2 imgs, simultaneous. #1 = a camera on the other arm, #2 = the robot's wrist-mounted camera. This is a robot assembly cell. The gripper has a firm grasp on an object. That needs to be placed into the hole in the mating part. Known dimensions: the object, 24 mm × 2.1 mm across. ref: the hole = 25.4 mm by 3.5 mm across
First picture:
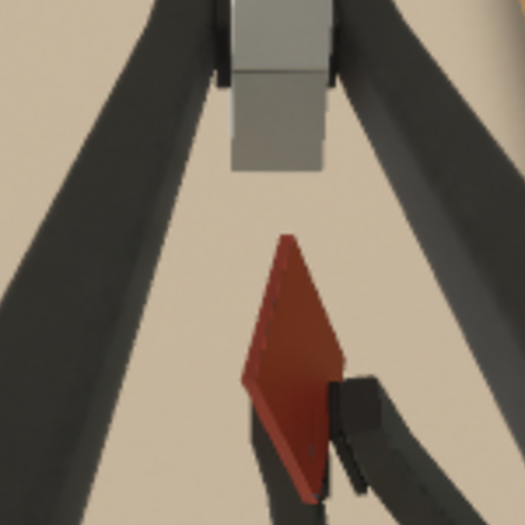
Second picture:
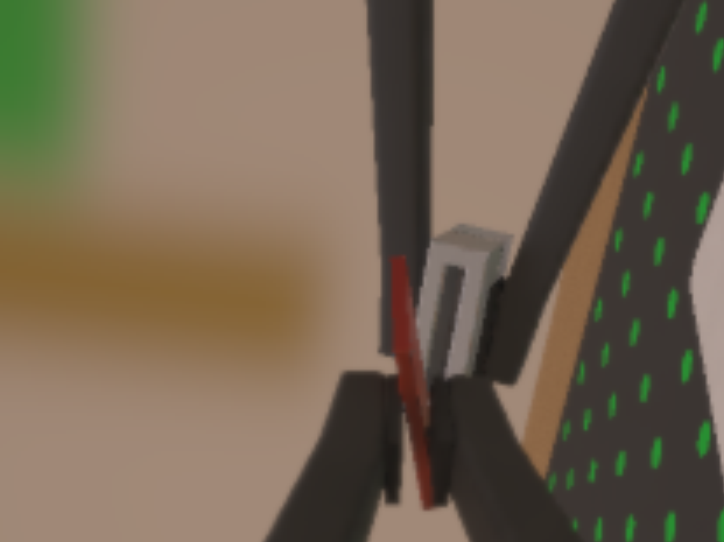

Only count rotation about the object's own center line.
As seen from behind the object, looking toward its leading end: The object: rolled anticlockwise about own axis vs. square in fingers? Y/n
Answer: Yes
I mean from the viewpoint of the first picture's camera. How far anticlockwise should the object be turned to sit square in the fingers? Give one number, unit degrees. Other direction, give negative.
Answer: 13
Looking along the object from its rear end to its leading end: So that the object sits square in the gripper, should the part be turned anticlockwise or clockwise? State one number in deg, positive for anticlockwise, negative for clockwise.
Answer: -13
